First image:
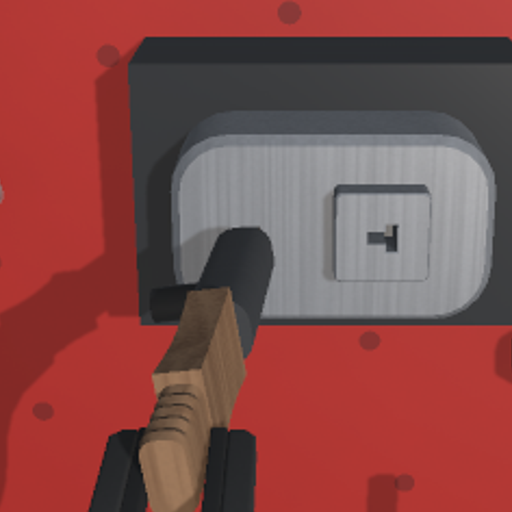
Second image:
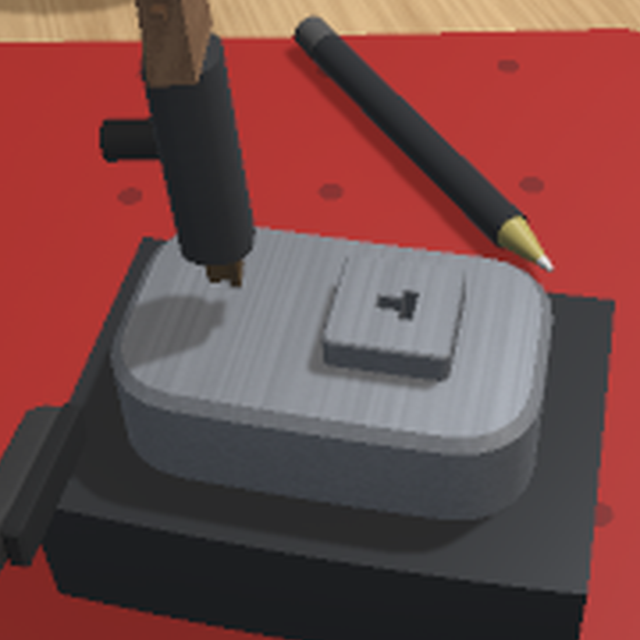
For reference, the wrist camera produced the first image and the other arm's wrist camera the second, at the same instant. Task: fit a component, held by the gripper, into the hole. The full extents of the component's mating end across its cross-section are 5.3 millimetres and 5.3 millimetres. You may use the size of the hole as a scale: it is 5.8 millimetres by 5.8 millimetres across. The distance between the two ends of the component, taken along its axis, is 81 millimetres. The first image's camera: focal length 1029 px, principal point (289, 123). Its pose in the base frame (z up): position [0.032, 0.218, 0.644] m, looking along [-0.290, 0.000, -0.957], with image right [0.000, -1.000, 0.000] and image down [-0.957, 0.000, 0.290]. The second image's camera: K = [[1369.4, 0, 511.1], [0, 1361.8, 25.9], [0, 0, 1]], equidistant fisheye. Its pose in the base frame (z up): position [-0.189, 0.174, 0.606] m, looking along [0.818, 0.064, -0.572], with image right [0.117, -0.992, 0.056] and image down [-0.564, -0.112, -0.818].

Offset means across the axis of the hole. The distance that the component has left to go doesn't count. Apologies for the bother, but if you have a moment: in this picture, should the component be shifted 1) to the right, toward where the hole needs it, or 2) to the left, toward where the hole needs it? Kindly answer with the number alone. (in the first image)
1
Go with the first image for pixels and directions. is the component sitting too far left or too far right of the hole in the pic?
too far left
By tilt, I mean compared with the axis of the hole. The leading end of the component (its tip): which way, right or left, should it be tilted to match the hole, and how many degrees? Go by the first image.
Left, 5°
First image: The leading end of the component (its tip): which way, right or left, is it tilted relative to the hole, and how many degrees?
Right, 5°
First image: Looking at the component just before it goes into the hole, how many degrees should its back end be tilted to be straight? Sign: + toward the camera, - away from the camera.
-2°
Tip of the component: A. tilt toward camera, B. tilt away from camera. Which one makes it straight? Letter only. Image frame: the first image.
A
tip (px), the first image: (249, 240)
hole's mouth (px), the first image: (382, 238)
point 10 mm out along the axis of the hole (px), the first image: (387, 259)
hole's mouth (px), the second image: (395, 303)
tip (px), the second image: (226, 277)
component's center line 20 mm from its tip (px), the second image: (205, 175)
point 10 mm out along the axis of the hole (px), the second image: (395, 256)
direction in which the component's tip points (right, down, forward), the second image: [0.03, 0.85, 0.53]
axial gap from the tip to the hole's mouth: 0.4 mm
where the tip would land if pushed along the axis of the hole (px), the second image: (226, 279)
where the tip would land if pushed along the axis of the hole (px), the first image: (249, 239)
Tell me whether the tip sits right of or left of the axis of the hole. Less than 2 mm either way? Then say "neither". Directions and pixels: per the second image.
left
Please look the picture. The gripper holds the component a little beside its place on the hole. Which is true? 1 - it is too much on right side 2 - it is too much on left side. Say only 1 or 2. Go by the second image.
2
